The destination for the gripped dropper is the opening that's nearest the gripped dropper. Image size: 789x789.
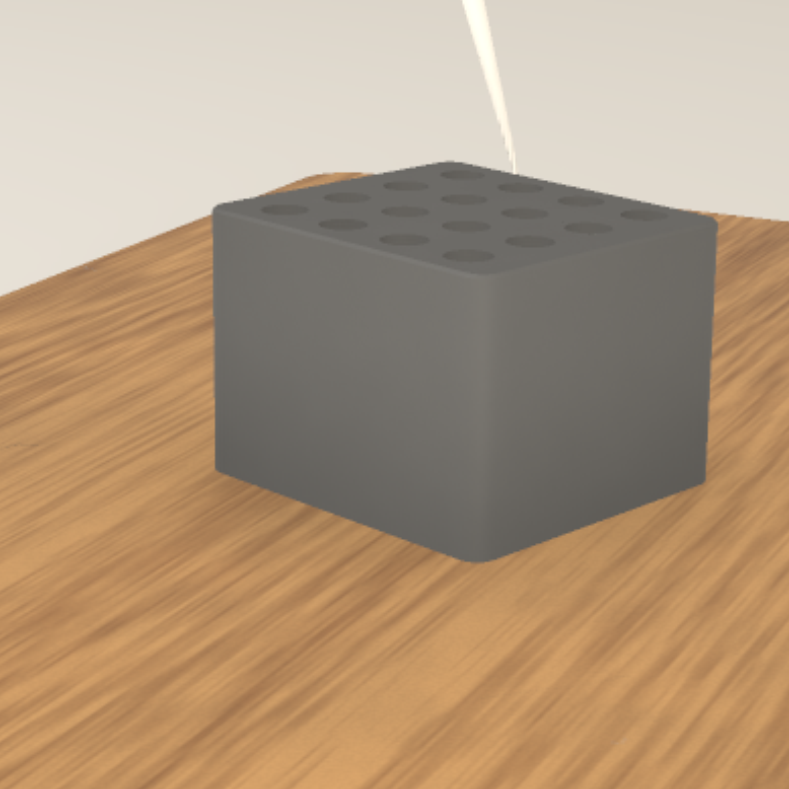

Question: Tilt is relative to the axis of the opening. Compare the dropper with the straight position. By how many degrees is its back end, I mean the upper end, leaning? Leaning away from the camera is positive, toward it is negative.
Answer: +15°
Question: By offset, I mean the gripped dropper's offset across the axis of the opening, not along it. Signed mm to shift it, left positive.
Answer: -1 mm
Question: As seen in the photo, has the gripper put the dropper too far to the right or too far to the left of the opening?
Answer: It has put it too far to the left.
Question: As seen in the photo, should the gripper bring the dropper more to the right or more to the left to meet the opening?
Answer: It should bring it more to the right.
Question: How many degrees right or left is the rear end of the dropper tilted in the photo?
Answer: 15° left.
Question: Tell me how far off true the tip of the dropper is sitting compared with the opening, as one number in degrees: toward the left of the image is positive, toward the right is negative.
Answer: -15°
